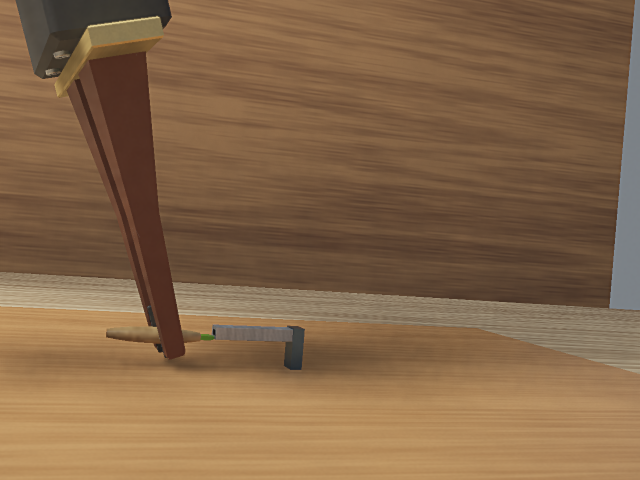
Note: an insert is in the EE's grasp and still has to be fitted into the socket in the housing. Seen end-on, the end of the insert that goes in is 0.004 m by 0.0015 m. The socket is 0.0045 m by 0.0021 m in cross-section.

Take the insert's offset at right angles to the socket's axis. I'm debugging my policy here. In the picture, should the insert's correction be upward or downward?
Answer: Upward

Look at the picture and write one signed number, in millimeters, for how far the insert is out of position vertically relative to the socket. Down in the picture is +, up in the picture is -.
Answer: +2.0 mm

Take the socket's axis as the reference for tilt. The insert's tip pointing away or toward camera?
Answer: toward

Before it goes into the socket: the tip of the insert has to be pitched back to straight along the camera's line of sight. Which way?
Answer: Away from the lens

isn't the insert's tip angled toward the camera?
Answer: yes
